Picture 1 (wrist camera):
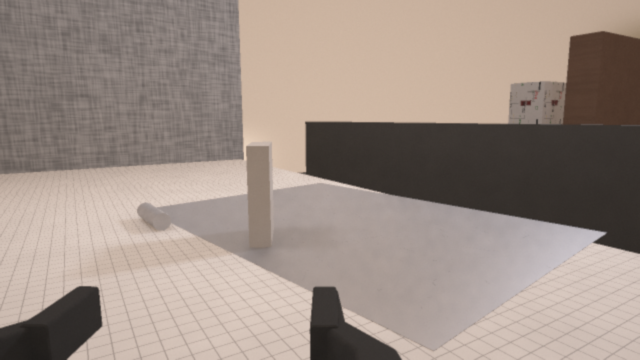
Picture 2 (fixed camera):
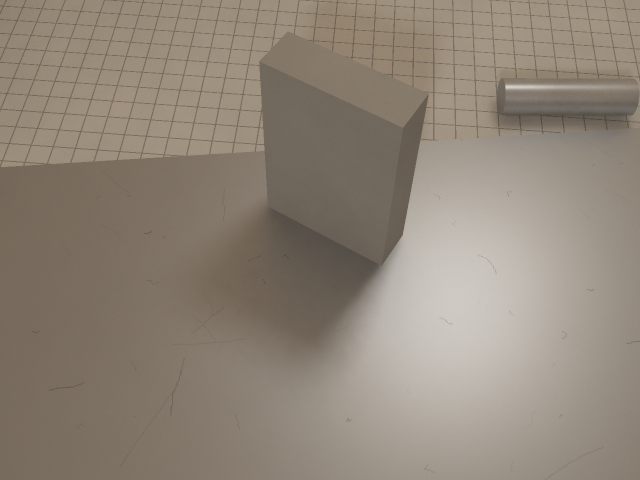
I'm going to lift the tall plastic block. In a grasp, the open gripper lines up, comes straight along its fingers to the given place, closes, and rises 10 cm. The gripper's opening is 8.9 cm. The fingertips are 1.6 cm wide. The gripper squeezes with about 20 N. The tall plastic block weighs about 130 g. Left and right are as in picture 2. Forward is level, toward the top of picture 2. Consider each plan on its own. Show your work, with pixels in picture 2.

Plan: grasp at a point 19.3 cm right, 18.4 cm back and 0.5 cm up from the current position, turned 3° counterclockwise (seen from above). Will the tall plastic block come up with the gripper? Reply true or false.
Open fingertips: (225, 313) and (350, 167)
Their height above the table: 5.3 cm
Way in: a finger hits the tall plastic block at (284, 102).
Answer: false

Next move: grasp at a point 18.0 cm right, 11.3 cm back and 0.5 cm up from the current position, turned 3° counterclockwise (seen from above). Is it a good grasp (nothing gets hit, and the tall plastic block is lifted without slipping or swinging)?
Open fingertips: (207, 170) and (320, 55)
Their height above the table: 5.2 cm
Way in: clear.
Between the pads: nothing. They close 0.8 cm short of it.
Answer: No.

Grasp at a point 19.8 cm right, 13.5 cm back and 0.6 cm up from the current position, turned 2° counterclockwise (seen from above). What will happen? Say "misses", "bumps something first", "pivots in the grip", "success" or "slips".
Open fingertips: (244, 209) and (359, 86)
Their height above the table: 5.4 cm
Way in: clear.
The fingers overlap it by 1.9 cm from their tips.
Width at the pads: 2.3 cm
Once gripped, the pads press on it head-on.
Weight: about 130 g
Center of mass: (338, 157)
The pads can hold that.
Answer: success

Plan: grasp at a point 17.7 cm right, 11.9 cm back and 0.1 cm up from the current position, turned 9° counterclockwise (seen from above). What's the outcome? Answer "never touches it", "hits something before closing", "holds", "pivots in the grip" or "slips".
Open fingertips: (207, 191) and (305, 66)
Their height above the table: 4.8 cm
Way in: clear.
Between the pads: nothing. They close 0.8 cm short of it.
Answer: never touches it

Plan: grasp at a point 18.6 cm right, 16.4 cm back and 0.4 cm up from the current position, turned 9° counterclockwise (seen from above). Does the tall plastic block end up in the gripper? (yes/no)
Open fingertips: (220, 276) and (324, 132)
Their height above the table: 5.1 cm
Way in: a finger hits the tall plastic block at (285, 103).
Answer: no
